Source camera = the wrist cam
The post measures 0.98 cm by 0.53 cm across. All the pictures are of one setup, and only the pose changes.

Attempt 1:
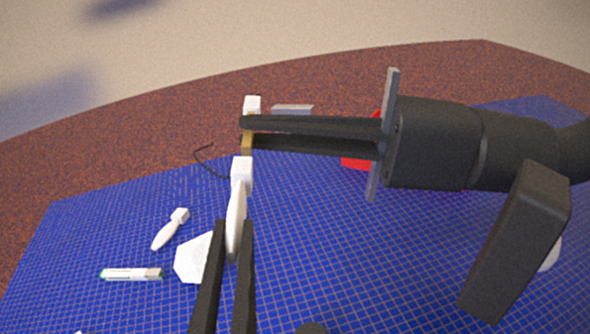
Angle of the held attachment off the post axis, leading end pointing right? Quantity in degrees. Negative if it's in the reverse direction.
0.0
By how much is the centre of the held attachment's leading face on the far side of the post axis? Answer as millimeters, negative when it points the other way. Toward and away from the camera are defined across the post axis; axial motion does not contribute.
0
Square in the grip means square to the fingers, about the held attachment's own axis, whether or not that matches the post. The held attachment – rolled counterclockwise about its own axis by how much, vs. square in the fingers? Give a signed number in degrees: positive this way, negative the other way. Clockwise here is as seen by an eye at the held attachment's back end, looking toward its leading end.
0.0
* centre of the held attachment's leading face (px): (243, 167)
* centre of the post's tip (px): (245, 154)
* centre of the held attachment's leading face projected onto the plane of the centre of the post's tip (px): (245, 154)
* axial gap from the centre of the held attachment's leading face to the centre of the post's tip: 15 mm

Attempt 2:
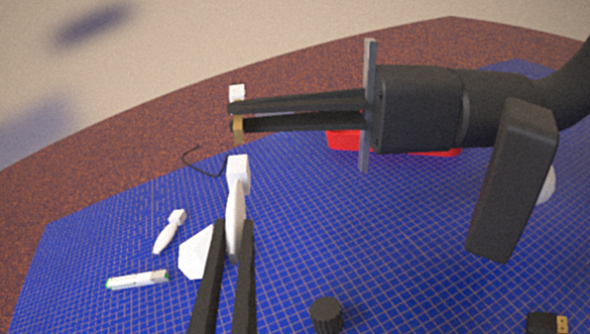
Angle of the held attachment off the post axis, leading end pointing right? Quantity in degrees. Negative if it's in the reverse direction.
3.3
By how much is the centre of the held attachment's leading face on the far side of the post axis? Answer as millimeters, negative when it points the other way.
6
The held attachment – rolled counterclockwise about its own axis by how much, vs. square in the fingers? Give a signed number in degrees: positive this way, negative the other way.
6.4
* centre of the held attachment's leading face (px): (239, 166)
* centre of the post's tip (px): (238, 136)
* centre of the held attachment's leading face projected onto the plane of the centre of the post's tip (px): (239, 145)
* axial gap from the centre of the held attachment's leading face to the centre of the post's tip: 25 mm

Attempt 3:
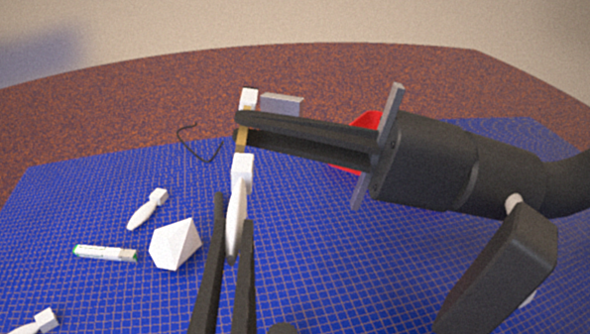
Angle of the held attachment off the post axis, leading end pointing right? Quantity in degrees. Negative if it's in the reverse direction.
0.0
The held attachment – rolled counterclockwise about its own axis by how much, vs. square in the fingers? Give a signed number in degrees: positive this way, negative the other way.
-1.4
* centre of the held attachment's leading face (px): (244, 164)
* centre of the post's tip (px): (239, 151)
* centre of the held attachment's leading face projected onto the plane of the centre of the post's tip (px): (245, 152)
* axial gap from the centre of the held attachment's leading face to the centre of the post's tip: 12 mm

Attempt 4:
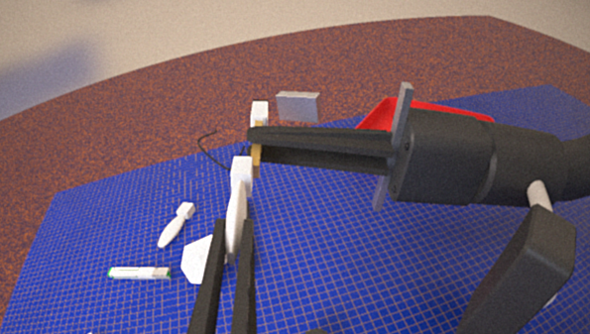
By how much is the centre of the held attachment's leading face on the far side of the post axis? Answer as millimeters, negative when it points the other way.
-8
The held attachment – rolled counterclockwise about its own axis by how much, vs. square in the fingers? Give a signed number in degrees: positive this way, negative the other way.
0.0
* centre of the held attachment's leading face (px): (243, 167)
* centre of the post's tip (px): (254, 171)
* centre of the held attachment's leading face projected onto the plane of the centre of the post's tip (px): (244, 160)
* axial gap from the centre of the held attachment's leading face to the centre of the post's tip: 7 mm

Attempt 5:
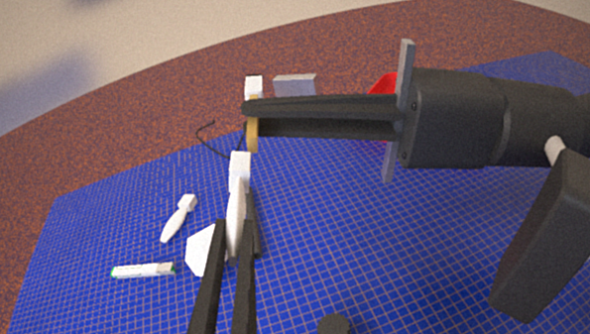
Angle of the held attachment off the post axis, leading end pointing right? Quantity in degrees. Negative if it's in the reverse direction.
0.4
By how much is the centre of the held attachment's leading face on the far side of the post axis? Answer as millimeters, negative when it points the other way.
10
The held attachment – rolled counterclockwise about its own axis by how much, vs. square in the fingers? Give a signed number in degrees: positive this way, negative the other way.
-3.5
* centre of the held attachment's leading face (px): (241, 162)
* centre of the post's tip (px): (251, 145)
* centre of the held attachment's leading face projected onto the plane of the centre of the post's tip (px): (241, 159)
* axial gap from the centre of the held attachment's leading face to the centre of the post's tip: 3 mm

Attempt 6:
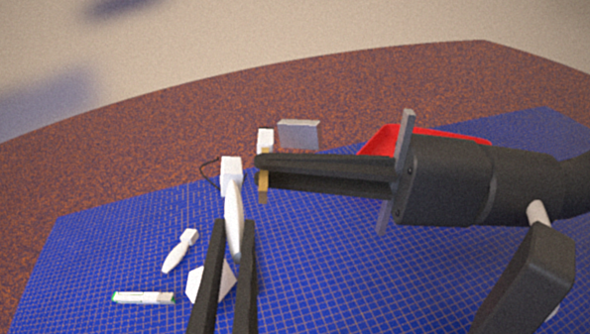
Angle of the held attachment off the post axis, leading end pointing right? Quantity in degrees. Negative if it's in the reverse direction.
-8.2
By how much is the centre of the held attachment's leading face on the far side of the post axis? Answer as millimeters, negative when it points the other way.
-20
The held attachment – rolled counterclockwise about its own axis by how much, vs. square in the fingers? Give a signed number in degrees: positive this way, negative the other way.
-6.7
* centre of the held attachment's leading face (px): (230, 168)
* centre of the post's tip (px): (262, 197)
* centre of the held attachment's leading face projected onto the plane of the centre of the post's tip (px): (231, 164)
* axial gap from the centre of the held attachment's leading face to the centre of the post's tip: 4 mm

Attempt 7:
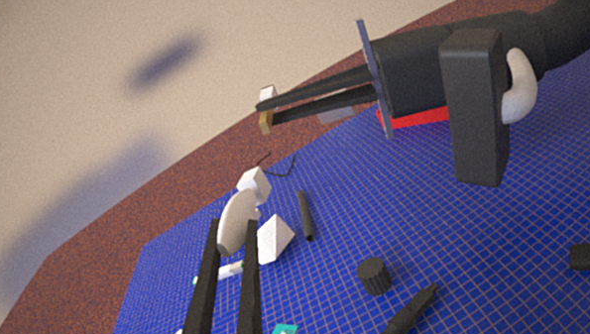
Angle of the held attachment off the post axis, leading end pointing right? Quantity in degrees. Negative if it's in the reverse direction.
8.1
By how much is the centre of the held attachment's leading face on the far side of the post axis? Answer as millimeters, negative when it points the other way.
3
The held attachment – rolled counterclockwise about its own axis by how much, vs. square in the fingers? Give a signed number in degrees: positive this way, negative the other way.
30.7
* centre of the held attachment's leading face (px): (258, 180)
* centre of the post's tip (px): (264, 128)
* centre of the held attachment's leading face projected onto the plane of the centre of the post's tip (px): (265, 131)
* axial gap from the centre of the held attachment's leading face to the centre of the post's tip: 66 mm
